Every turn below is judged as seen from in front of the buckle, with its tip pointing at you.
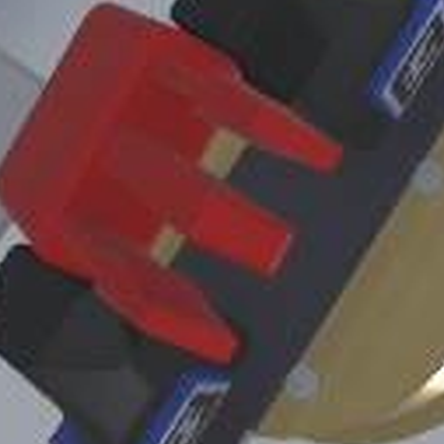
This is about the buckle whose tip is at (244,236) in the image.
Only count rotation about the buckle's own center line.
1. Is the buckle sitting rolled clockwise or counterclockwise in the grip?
Counterclockwise

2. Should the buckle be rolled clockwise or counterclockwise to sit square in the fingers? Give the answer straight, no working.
Clockwise
